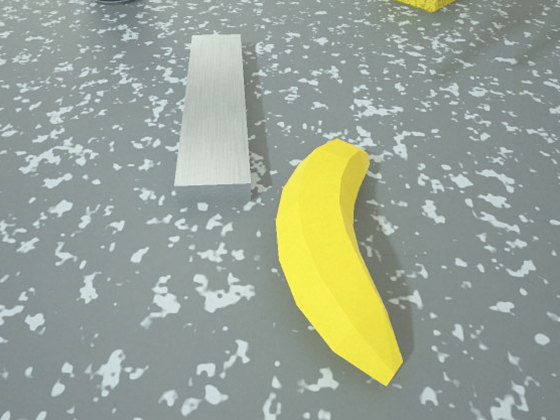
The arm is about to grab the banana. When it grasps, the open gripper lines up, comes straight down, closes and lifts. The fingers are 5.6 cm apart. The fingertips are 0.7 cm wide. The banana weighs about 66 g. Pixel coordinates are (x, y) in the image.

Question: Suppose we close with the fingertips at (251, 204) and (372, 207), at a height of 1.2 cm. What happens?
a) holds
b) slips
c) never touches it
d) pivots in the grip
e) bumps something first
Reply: a
